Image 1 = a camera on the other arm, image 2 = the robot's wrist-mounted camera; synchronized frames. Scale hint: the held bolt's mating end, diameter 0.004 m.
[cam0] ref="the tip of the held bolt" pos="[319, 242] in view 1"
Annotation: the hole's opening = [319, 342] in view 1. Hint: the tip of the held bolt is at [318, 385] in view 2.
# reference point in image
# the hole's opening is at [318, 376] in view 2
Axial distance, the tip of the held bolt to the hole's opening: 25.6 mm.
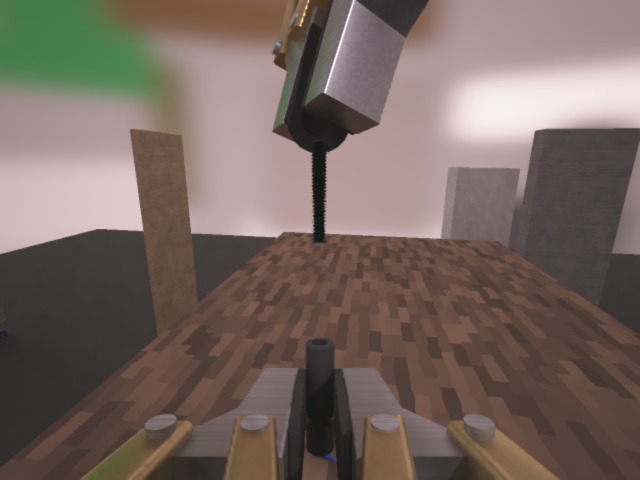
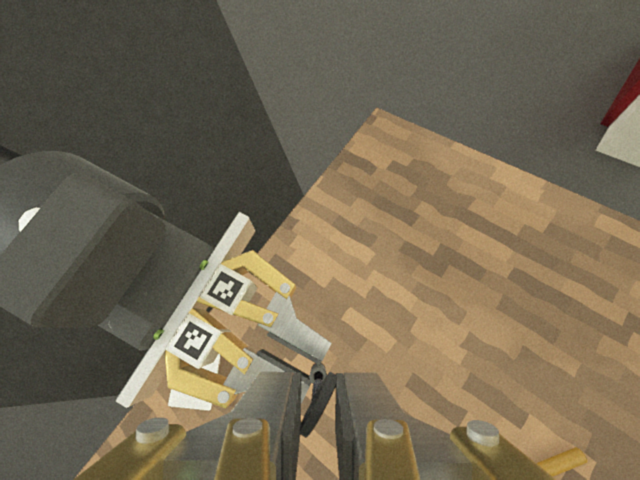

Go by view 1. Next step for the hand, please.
It's lined up and straight, so guide it straight in.
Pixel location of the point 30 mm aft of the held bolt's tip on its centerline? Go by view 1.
[319, 121]
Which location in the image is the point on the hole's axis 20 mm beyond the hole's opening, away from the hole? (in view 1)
[319, 264]
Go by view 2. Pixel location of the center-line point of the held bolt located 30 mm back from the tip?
[318, 403]
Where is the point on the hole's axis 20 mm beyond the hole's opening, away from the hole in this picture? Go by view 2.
[318, 383]
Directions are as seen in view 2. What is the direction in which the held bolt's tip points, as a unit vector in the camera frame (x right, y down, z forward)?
[0.00, 0.29, 0.96]
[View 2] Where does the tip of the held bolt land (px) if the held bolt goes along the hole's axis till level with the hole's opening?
[318, 376]
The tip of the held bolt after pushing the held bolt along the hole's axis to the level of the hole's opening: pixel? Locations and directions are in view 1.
[319, 342]
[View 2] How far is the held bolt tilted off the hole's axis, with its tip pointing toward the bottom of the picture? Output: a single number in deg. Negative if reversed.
0.0
